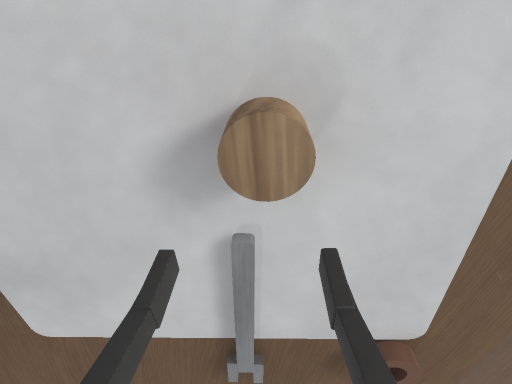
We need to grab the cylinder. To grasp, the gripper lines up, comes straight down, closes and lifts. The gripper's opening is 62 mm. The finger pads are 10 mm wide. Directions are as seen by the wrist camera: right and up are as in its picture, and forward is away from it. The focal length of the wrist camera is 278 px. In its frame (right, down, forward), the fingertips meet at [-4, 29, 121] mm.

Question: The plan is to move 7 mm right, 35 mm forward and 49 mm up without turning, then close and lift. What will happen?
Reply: It's held firmly, and lifts cleanly.
